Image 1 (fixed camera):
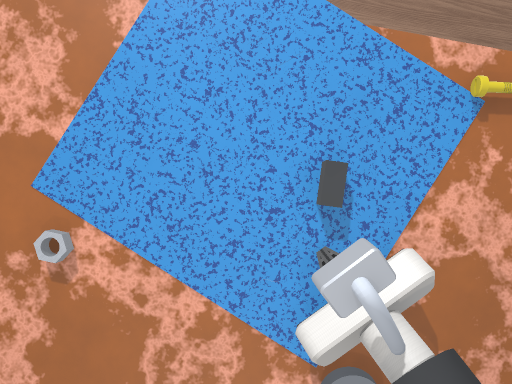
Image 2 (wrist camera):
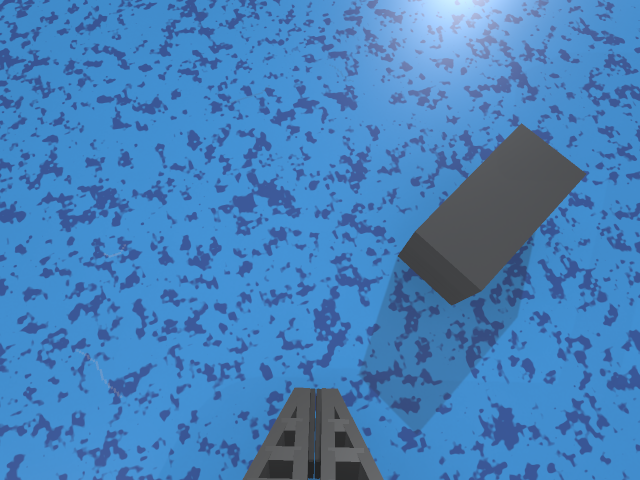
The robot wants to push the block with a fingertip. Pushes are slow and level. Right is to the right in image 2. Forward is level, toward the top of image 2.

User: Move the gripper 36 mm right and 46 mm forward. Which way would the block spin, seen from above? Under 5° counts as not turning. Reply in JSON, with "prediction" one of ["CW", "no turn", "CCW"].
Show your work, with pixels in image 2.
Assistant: The push goes from (315, 397) to (427, 245).
In image 2, it goes mostly up.
The center of mass is at (485, 218). Projected to the push's height, it's at (476, 225).
The push's line passes left of the center of mass.
Pushing up, left of the center of mass, turns it clockwise.
Answer: {"prediction": "CW"}

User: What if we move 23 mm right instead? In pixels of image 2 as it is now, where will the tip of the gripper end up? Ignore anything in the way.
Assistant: (393, 397)

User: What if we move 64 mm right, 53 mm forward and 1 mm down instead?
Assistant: (509, 227)

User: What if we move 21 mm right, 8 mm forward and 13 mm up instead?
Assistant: (396, 369)

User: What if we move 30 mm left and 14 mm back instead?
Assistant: (207, 451)
